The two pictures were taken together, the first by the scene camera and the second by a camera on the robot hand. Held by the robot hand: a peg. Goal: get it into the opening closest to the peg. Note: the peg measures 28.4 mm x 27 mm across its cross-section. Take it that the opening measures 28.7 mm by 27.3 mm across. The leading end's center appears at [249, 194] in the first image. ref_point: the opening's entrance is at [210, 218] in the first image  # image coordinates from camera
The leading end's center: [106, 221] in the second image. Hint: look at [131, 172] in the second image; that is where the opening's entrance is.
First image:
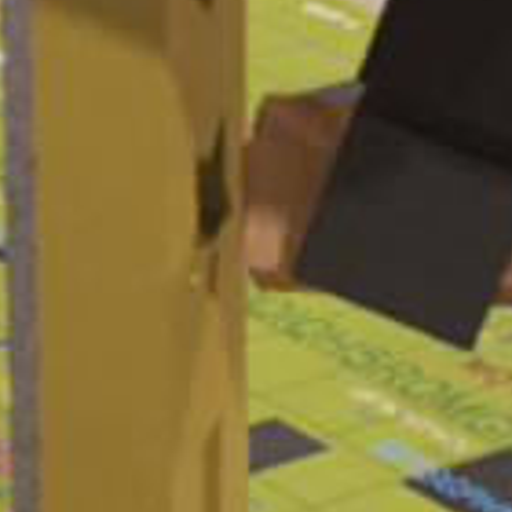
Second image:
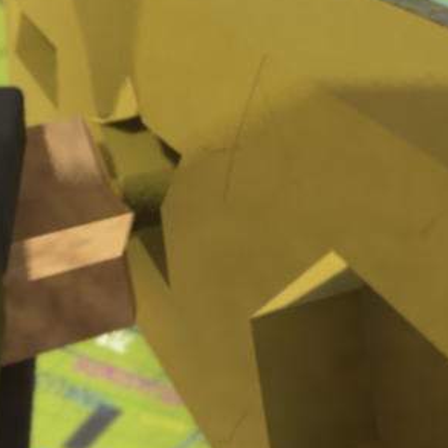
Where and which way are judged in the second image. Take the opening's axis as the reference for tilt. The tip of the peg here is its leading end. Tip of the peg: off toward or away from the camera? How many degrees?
Toward, 2°

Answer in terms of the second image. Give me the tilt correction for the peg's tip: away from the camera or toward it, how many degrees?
Away from the camera, 2°

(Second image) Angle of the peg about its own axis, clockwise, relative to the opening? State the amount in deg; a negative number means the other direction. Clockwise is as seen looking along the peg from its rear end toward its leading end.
-3

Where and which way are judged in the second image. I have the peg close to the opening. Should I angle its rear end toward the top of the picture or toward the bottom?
Top

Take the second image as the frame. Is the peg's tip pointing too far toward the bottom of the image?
No

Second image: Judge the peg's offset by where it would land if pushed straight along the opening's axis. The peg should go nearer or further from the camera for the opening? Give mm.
Nearer, 2.0 mm.

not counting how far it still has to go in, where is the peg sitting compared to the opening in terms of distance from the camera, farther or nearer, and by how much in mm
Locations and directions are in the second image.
farther, 2.0 mm
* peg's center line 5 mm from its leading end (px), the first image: [284, 196]
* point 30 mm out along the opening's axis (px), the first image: [423, 236]
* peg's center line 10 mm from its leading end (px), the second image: [36, 239]
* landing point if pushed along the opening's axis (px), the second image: [134, 215]
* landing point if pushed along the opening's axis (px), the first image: [219, 192]

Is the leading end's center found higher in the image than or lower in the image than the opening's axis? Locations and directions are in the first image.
higher

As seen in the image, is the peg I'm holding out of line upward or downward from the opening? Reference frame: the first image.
upward
